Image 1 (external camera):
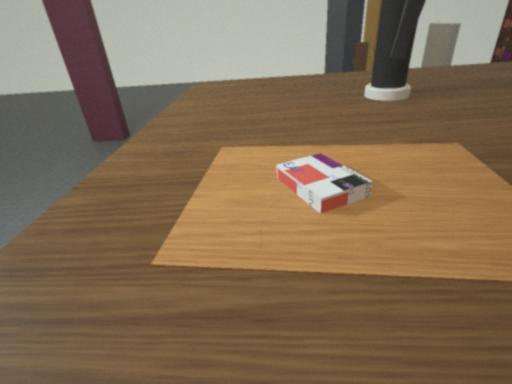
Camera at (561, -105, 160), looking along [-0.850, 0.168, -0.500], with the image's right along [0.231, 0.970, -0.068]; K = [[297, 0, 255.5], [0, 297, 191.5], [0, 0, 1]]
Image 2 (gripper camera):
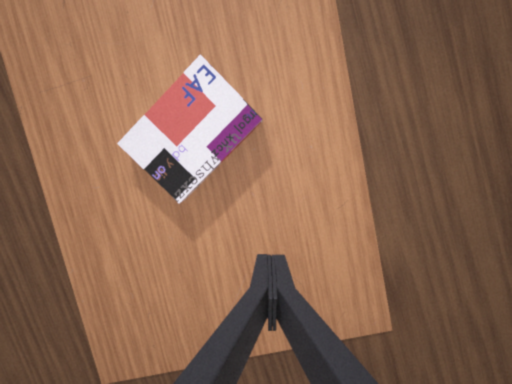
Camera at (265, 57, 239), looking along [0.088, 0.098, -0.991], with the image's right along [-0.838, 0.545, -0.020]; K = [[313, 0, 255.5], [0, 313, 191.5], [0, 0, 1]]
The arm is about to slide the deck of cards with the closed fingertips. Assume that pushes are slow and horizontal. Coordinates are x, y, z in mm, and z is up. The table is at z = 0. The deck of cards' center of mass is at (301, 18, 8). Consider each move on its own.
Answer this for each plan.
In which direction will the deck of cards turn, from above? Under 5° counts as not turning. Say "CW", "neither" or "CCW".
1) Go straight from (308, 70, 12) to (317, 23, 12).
CW
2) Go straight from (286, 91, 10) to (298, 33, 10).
neither
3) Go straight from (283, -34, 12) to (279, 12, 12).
CW
